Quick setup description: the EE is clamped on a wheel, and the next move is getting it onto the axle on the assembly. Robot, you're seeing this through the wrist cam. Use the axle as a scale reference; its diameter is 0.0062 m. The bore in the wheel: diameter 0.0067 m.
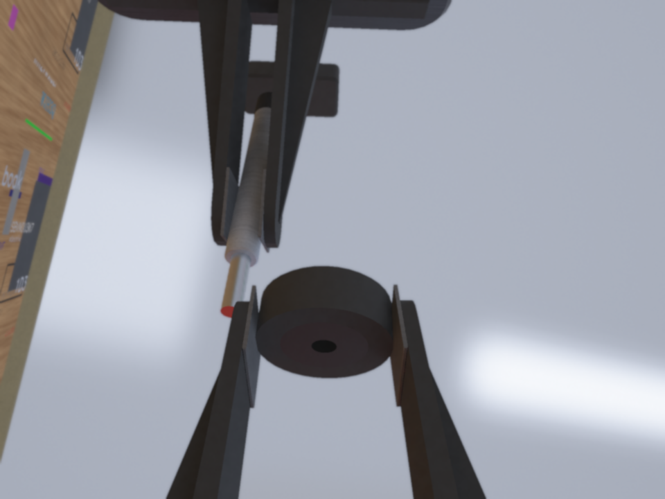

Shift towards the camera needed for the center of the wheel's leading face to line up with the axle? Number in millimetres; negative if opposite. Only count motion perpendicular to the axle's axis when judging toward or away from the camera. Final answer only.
-10
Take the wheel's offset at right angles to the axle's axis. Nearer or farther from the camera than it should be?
nearer
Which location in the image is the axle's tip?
[231, 312]
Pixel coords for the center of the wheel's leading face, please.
[326, 304]
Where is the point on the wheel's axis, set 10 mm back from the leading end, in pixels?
[324, 335]
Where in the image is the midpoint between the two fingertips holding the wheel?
[325, 315]
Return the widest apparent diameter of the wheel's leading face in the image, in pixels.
130 px
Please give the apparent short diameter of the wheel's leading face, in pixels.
74 px
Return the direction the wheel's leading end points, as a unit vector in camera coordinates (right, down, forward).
[0.04, -0.76, 0.65]
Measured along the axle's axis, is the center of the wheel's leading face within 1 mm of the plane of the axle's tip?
Yes
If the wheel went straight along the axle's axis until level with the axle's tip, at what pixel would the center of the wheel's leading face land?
[326, 303]
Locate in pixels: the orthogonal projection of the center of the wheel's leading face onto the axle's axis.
[231, 312]
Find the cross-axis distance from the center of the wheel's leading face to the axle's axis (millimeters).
28 mm
